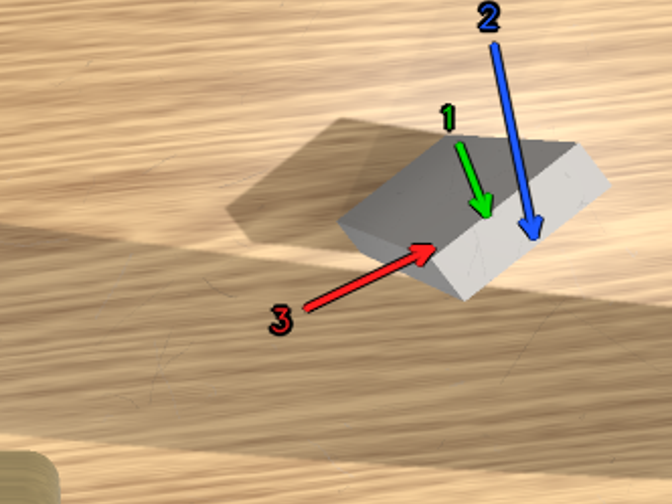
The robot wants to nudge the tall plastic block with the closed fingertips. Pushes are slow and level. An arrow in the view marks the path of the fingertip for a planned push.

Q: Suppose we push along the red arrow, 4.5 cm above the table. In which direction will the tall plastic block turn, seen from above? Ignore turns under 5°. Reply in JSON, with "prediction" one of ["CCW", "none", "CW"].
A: {"prediction": "CCW"}
